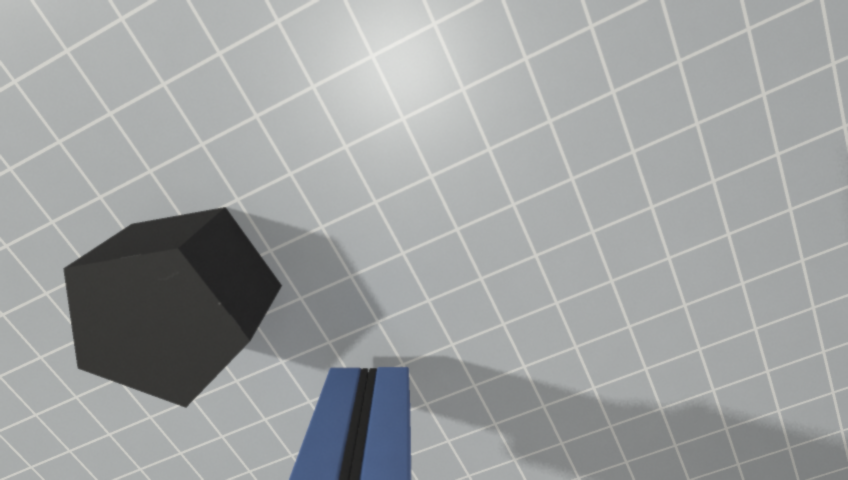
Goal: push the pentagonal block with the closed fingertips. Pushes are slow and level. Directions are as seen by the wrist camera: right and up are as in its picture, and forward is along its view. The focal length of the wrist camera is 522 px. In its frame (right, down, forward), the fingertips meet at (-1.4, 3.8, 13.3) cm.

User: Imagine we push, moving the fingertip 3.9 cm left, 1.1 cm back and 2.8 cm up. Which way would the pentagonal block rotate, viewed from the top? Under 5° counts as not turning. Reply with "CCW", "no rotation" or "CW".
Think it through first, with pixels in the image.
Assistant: The push goes from (370, 389) to (201, 281).
In the image, it goes mostly left.
The center of mass is at (178, 300). Projected to the push's height, it's at (185, 293).
The push's line passes above the center of mass.
Pushing left, above the center of mass, turns it counterclockwise.
Answer: CCW
